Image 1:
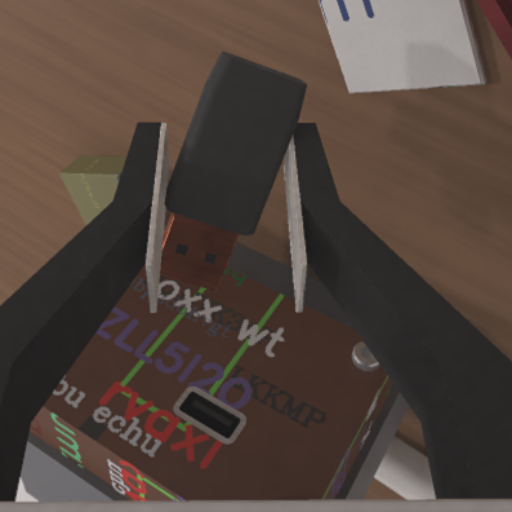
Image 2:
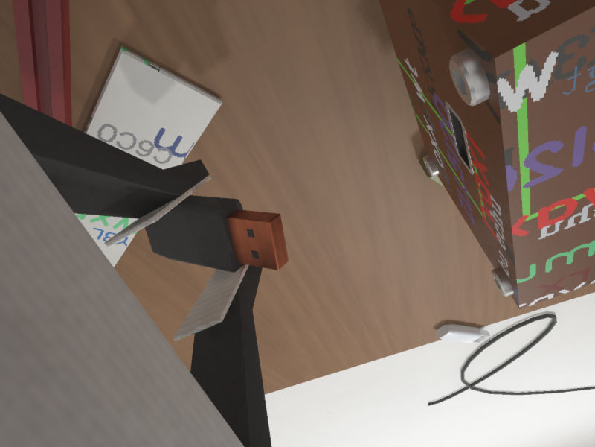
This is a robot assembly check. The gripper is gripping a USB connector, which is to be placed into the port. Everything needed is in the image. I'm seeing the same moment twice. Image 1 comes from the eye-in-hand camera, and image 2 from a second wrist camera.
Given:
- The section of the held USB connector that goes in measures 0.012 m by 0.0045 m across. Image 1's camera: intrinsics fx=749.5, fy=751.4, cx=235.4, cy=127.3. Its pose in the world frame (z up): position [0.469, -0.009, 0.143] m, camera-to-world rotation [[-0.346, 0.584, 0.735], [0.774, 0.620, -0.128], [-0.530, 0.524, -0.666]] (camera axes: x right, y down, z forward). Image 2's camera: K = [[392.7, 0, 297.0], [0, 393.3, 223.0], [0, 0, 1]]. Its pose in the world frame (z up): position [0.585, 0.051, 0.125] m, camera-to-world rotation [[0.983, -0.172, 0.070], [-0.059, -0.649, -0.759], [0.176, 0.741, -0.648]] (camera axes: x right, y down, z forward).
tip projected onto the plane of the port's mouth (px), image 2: (463, 156)

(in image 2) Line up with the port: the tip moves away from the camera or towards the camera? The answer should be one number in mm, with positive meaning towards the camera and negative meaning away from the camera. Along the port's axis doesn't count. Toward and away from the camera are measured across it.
+3

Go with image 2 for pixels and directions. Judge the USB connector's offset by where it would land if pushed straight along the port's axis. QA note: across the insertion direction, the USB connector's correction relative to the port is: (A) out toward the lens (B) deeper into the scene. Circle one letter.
A

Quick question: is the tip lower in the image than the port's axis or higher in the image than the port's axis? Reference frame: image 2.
lower

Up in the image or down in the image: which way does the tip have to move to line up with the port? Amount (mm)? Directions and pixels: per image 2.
3 mm up
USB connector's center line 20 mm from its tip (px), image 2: (211, 232)

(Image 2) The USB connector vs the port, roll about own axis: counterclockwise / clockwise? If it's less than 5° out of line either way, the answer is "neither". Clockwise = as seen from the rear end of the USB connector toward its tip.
counterclockwise

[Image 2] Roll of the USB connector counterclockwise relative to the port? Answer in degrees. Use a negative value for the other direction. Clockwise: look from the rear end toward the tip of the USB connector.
+33

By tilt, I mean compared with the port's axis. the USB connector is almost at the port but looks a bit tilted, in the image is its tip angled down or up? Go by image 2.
its tip is angled down.

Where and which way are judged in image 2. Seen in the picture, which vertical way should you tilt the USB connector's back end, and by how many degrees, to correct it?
Down, 27°
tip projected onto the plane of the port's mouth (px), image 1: (191, 404)
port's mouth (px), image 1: (209, 414)
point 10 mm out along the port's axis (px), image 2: (408, 164)

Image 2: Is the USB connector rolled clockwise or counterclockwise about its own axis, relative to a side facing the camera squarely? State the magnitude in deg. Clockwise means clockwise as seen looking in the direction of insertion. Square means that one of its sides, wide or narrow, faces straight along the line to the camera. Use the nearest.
32° clockwise
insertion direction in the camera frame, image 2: [0.88, -0.42, -0.24]
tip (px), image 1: (184, 277)
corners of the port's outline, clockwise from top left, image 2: (448, 106), (461, 123), (470, 170), (458, 153)
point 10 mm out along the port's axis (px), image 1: (209, 387)
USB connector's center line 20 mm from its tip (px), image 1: (223, 175)

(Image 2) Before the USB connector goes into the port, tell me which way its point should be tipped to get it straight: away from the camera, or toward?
Away

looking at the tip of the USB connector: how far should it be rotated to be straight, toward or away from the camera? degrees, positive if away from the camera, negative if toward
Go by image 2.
+21°
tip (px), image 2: (279, 242)
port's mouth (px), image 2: (459, 139)

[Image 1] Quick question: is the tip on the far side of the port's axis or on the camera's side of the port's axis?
far side

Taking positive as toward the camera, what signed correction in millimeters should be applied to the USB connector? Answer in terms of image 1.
+3 mm

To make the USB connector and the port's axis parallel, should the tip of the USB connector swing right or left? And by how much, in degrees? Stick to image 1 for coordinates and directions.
22° right

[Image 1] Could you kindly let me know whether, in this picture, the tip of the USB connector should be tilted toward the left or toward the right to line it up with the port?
The tip should be tilted toward the right.

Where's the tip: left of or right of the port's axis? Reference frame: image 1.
left

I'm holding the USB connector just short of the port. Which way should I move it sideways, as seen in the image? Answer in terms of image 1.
Right.
